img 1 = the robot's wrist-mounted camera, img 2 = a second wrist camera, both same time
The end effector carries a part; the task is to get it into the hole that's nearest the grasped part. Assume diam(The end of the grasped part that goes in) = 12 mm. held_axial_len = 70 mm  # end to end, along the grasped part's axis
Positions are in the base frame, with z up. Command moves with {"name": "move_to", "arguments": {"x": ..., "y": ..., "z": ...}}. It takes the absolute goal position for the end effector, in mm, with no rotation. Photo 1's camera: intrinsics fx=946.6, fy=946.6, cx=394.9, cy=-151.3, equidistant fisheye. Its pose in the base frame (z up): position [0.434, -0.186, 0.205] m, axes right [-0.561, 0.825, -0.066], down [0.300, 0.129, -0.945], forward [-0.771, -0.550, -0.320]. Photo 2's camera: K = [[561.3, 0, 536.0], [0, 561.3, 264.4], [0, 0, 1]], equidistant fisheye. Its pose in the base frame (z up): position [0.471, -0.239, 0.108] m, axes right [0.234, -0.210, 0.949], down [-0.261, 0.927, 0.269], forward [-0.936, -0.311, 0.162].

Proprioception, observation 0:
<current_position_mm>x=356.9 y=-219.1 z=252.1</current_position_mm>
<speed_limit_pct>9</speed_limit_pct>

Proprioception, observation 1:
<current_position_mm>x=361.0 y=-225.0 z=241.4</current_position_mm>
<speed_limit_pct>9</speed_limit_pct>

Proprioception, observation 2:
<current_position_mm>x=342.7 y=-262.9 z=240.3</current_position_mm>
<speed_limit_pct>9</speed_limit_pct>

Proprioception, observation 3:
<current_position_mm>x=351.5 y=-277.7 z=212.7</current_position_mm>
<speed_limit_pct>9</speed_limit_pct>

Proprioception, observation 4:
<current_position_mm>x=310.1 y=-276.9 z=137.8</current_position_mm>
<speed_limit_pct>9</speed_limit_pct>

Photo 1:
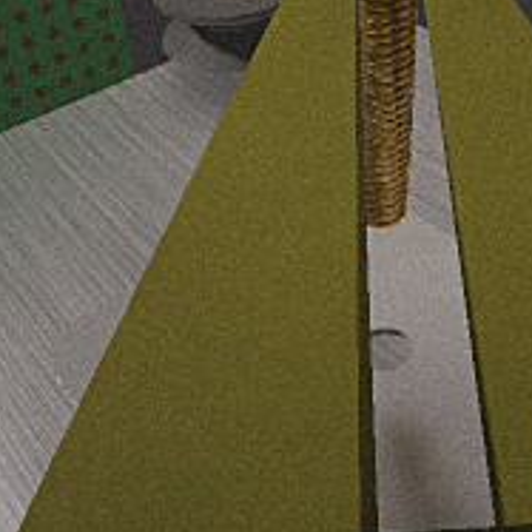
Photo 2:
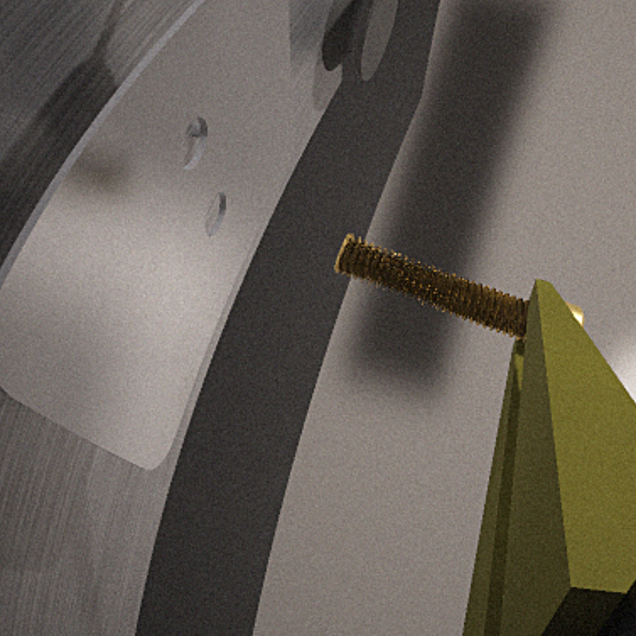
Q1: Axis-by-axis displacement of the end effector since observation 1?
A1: x=-50.9 y=-51.9 z=-103.6

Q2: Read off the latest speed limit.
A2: 9%

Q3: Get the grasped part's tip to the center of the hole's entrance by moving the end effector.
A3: {"name": "move_to", "arguments": {"x": 313.6, "y": -276.3, "z": 99.5}}
